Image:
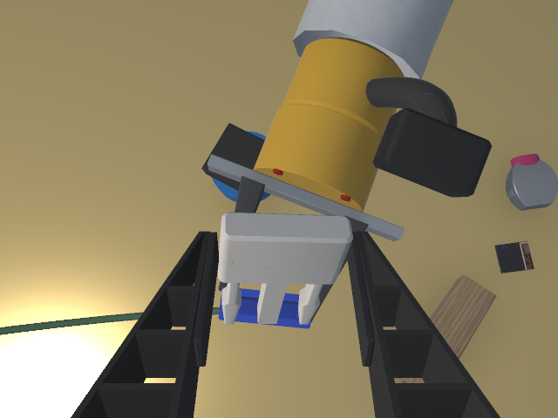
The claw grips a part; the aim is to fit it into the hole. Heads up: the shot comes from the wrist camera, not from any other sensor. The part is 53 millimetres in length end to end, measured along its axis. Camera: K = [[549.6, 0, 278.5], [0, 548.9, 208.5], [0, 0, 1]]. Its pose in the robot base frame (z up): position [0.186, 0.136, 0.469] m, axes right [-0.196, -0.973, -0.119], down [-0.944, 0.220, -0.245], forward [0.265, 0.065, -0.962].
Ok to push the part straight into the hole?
Not yet. Swing the part's tail end 4° to the left and 27° toward the bottom of the picture, pivoting on its tip. Turn it 7° clockwise, as seen from its tail end. Shift the part 2.0 mm to the right and 3.9 mm toward the top of the picture. Then guide it straight in.
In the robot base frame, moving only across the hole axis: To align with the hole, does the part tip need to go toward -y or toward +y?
-y
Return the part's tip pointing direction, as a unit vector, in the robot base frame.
[-0.36, 0.31, -0.88]
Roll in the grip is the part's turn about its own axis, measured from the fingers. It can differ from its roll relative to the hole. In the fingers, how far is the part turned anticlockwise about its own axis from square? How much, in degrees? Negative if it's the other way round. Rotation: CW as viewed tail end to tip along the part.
+4
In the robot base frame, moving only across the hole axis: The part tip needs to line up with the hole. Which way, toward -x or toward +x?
+x
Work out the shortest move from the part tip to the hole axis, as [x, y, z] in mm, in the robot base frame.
[3.5, -2.7, -0.2]
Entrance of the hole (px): x=265, y=307
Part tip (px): x=266, y=315
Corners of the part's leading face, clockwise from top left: x=224, y=306, x=306, y=307, x=308, y=324, x=224, y=324
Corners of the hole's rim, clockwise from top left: x=228, y=294, x=304, y=302, x=303, y=320, x=226, y=312
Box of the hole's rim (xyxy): [226, 294, 304, 320]
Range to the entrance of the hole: 24.5 cm
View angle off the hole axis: 3°
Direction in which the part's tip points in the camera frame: [-0.13, 0.62, 0.77]
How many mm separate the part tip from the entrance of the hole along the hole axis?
Can't tell exactly from nearly end-on: probably 36 to 61 mm. A look from the side would help.
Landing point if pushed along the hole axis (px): x=261, y=316
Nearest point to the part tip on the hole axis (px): x=272, y=304
